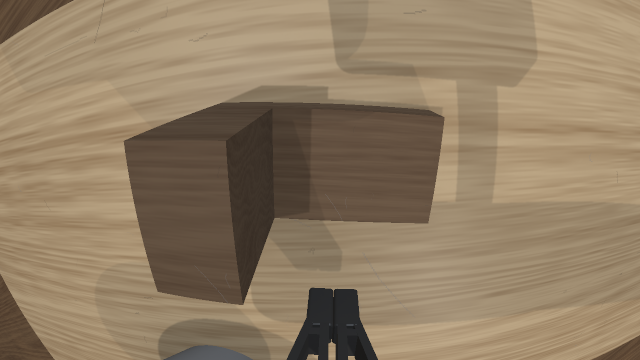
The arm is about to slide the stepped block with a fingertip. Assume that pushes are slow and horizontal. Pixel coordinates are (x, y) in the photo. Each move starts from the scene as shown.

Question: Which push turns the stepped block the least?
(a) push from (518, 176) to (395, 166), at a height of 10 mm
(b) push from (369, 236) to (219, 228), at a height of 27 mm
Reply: (a)

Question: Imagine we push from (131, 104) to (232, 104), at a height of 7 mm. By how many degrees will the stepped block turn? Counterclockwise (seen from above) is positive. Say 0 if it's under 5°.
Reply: -16

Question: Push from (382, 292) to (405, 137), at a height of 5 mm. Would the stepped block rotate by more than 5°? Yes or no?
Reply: Yes

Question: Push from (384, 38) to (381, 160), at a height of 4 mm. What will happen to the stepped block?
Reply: It slides, and turns clockwise by about 30° (seen from above).

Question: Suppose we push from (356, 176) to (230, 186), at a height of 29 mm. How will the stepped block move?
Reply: It slides along with almost no turn.
